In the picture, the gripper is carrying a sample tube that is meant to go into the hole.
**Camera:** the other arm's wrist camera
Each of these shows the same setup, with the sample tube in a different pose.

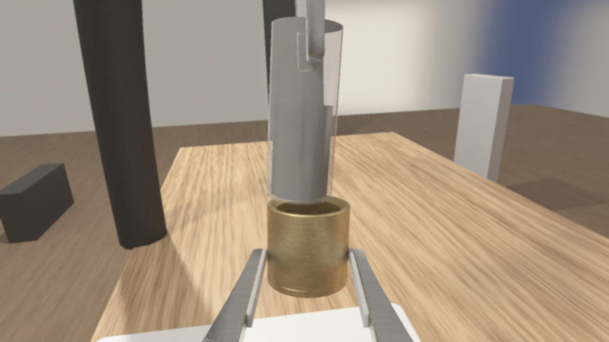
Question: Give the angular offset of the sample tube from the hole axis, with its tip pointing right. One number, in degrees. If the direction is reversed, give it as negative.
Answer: -2

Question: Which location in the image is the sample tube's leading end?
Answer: (298, 196)

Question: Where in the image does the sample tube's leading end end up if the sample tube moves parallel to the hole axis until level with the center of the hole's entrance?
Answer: (298, 206)

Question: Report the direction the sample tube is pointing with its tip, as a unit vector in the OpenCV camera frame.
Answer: [-0.06, 0.98, 0.18]

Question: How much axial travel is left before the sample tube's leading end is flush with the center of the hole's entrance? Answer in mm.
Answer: 3.9 mm

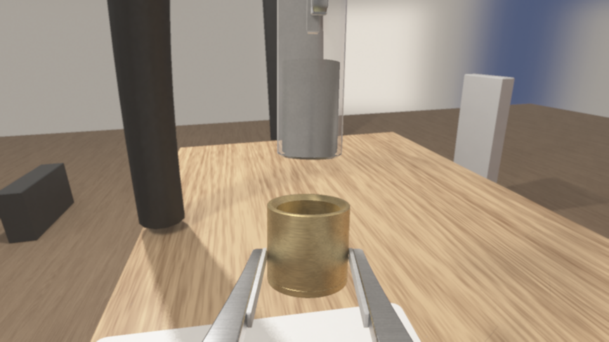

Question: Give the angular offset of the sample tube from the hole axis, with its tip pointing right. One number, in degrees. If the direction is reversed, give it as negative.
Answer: 0

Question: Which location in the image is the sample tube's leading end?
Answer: (309, 155)

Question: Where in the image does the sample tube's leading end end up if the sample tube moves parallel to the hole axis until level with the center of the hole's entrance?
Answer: (308, 203)

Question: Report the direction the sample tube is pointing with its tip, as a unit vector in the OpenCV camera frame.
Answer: [-0.02, 0.98, 0.18]

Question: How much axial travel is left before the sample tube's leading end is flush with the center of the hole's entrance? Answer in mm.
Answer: 18.8 mm

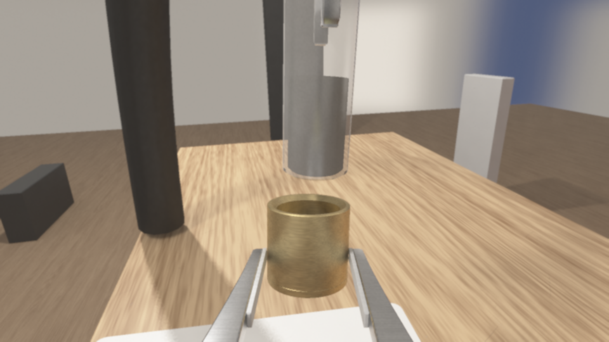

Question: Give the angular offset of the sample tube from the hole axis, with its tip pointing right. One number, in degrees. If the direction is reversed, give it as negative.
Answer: -1

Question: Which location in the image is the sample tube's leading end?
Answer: (315, 170)

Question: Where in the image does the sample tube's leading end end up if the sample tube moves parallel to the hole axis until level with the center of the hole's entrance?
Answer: (314, 204)

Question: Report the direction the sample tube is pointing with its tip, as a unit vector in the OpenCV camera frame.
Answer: [-0.03, 0.95, 0.32]

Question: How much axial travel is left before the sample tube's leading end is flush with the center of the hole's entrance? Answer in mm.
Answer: 13.4 mm

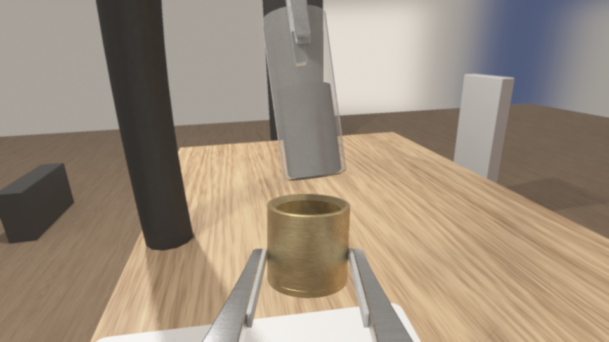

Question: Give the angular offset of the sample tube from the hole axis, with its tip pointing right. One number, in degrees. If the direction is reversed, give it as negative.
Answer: 9

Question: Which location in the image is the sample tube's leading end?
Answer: (315, 176)

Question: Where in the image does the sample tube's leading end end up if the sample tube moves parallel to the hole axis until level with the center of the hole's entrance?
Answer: (314, 202)

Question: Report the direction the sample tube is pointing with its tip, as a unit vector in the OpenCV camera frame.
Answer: [0.14, 0.99, 0.04]

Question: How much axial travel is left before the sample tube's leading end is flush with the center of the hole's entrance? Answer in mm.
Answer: 10.5 mm

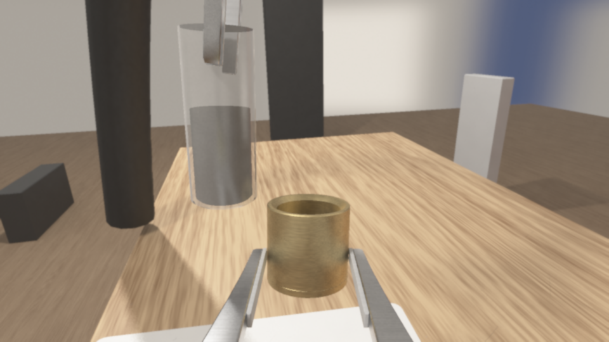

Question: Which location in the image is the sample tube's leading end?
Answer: (224, 198)

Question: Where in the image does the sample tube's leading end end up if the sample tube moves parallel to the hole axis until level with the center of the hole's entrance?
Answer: (224, 203)

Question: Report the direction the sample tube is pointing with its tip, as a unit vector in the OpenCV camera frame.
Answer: [-0.02, 0.96, 0.28]

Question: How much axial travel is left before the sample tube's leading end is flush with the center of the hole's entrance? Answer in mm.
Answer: 2.0 mm

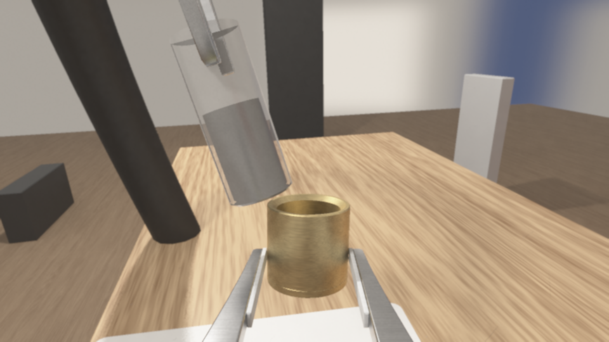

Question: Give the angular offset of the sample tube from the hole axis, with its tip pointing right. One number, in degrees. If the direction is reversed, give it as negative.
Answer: 19

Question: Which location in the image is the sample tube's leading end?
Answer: (262, 194)

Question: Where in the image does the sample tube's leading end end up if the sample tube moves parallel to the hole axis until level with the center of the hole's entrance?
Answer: (262, 205)

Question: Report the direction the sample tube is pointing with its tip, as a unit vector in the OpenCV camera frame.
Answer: [0.31, 0.94, 0.18]

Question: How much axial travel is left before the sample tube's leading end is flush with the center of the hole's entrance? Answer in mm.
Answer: 4.2 mm

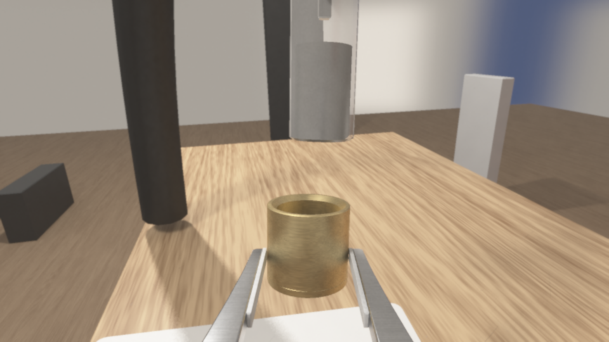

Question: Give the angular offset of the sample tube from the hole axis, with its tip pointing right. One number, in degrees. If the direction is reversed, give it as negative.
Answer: 0

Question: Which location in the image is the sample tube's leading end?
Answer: (321, 139)

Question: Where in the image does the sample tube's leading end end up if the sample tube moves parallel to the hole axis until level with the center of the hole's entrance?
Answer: (320, 201)

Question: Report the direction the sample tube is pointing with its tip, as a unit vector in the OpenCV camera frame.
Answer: [-0.02, 0.98, 0.18]

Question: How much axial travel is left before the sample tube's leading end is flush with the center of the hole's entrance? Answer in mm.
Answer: 24.7 mm
